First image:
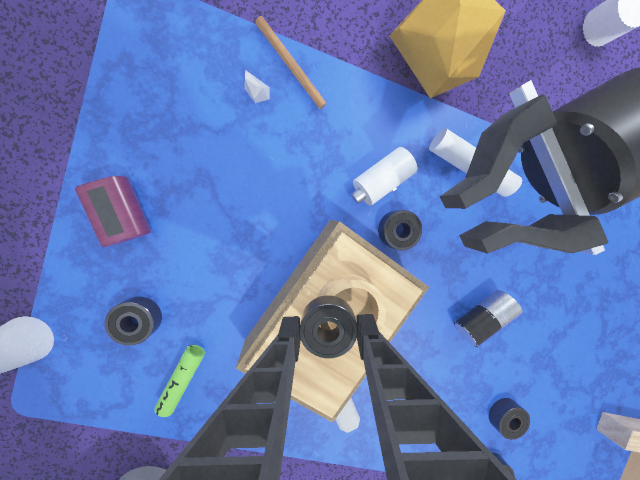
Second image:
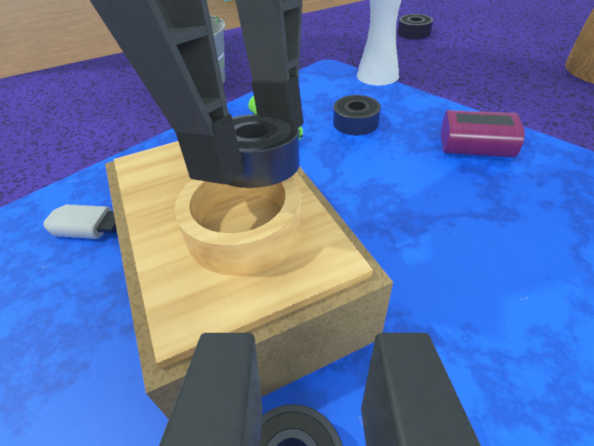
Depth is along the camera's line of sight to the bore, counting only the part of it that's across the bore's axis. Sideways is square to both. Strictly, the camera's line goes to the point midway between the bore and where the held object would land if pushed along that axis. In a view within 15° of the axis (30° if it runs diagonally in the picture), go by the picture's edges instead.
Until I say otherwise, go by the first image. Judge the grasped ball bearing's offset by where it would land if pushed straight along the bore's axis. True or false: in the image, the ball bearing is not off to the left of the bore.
False
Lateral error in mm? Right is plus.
-16.1 mm
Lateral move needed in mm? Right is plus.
16.1 mm
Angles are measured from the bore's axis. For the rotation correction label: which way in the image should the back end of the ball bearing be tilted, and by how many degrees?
Right, 9°
